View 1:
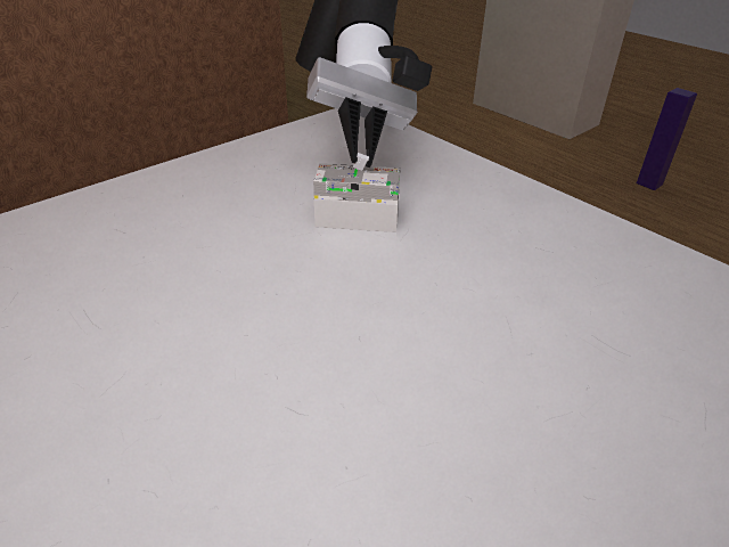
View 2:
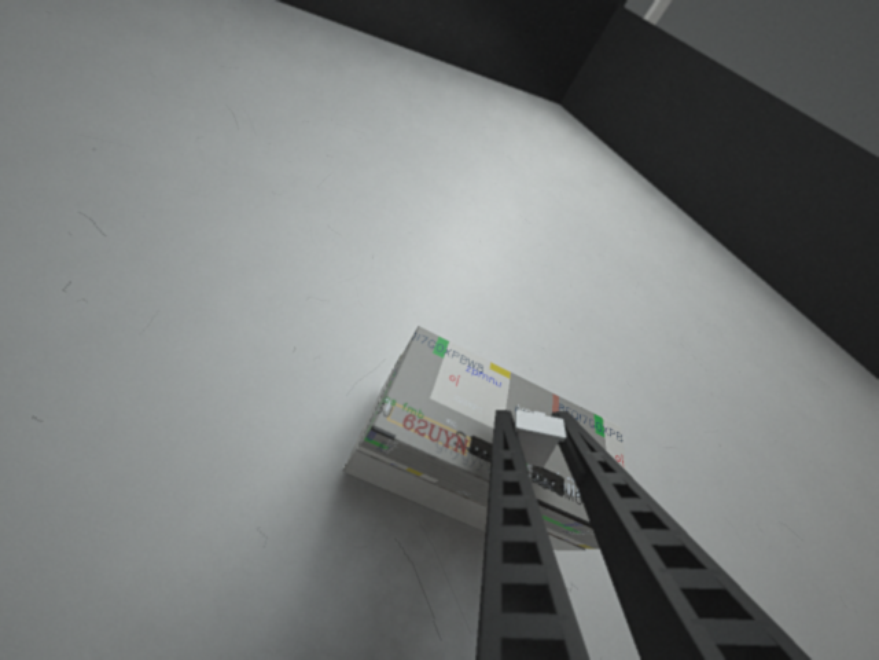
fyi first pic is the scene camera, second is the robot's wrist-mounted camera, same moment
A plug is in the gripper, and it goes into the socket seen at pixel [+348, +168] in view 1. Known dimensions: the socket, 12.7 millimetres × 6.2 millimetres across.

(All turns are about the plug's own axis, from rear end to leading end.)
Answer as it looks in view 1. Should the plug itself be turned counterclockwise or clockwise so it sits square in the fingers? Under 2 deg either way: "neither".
counterclockwise

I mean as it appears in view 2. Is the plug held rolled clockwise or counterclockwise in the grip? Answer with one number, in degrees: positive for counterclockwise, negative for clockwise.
-10

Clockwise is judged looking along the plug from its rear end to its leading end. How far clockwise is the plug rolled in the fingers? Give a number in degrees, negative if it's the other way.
+10
